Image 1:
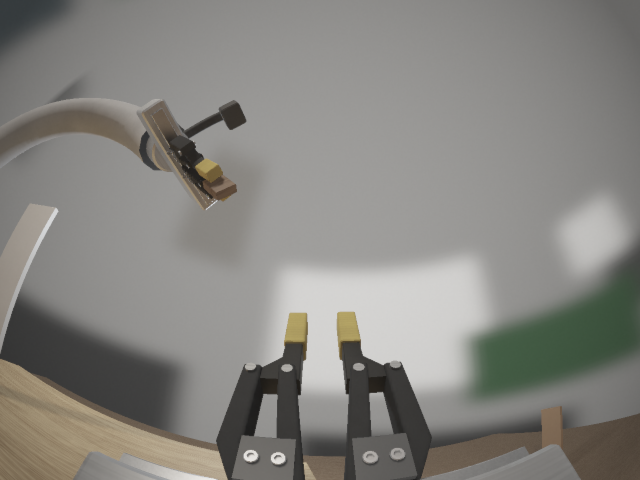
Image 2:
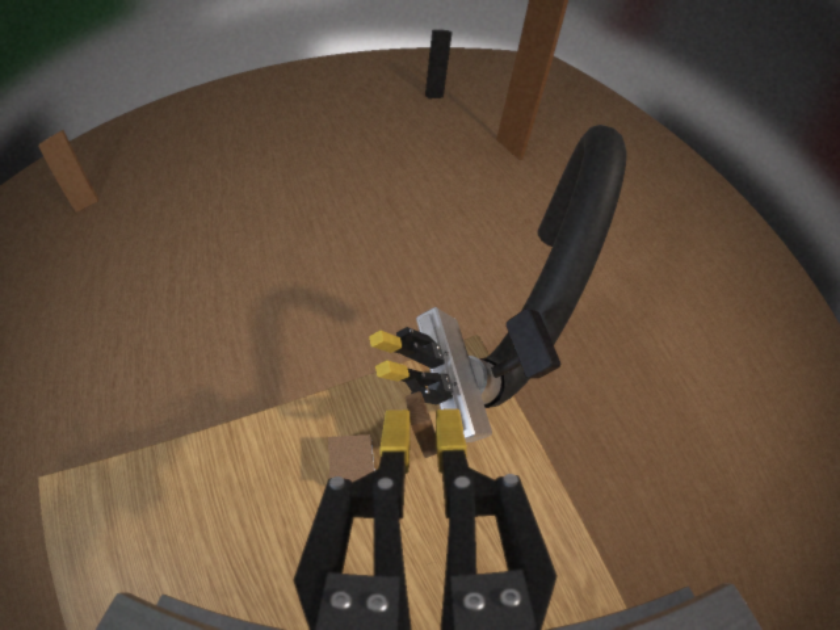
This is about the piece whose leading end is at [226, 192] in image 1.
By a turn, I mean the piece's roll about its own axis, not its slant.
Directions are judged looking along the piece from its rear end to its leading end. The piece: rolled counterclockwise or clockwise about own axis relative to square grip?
Counterclockwise
